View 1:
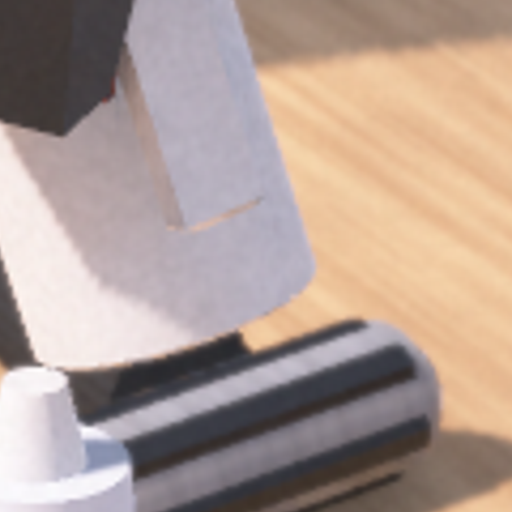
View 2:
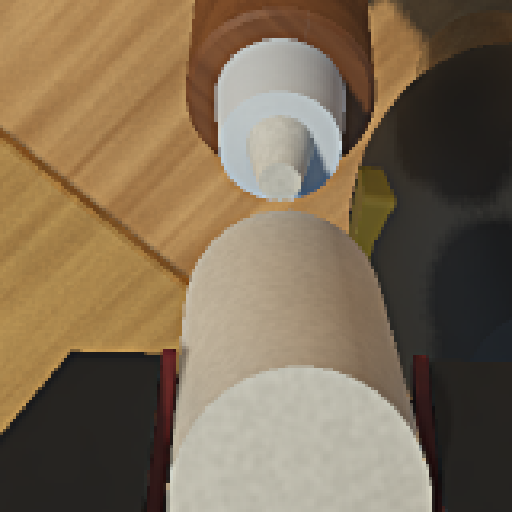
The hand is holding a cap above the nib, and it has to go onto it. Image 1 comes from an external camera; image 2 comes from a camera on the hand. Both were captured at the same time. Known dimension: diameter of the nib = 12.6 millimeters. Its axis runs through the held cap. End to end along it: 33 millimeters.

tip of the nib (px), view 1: (34, 380)
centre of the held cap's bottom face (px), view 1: (176, 314)
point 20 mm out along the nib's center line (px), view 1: (33, 61)
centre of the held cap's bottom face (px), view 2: (283, 312)
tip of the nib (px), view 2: (279, 182)
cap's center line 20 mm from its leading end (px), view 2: (292, 414)
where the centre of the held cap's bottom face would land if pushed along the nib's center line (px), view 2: (283, 268)
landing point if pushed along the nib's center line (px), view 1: (176, 402)
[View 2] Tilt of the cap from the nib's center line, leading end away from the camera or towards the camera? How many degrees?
20 degrees away
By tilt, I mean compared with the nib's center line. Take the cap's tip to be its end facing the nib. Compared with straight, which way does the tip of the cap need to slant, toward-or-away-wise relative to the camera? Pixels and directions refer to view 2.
Toward the camera
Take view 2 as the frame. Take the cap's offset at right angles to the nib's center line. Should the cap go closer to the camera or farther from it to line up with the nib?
Closer
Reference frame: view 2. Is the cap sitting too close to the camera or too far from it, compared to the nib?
Too far
